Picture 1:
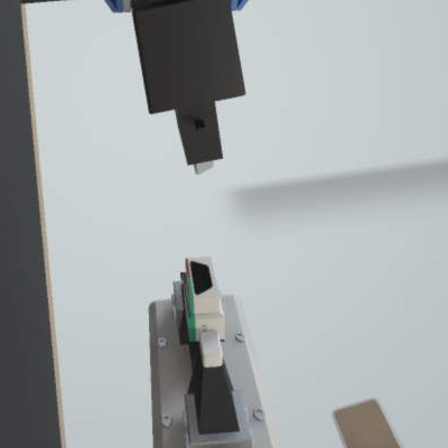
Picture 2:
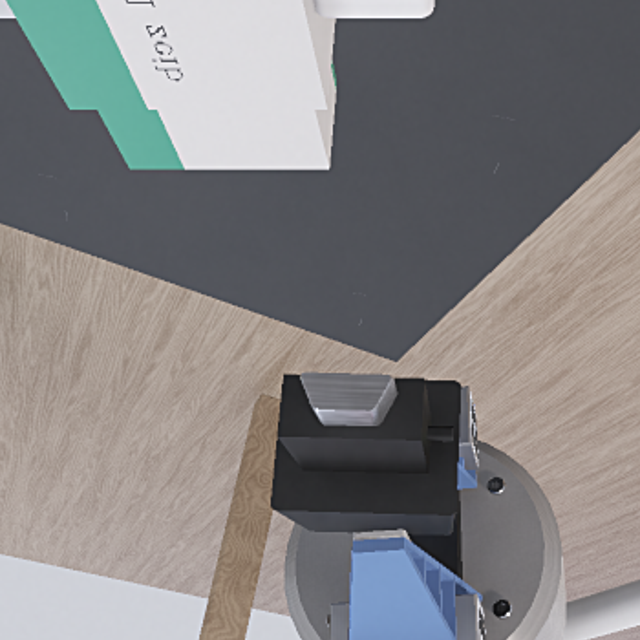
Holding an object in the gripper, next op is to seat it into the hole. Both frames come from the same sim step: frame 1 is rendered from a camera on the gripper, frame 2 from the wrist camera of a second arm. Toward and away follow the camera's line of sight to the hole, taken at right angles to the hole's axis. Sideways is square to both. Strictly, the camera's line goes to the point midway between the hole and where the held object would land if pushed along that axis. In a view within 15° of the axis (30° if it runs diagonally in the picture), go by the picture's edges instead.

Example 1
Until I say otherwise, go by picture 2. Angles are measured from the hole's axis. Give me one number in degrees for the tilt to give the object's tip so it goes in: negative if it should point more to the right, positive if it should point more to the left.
-2°

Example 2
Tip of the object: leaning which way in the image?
Left

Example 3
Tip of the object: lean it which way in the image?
Right

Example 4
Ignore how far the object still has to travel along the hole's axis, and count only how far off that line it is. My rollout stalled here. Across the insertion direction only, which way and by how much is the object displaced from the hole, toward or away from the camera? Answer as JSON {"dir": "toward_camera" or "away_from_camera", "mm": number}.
{"dir": "toward_camera", "mm": 2.2}

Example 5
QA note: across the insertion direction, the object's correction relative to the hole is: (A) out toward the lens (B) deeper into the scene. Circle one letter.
B

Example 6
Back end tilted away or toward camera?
away

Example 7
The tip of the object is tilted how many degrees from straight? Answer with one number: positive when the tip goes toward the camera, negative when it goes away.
+6°

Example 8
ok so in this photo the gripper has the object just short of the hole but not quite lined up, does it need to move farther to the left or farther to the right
farther to the left

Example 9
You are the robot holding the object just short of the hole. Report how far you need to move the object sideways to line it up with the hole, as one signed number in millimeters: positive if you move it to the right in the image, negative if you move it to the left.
-1.8 mm
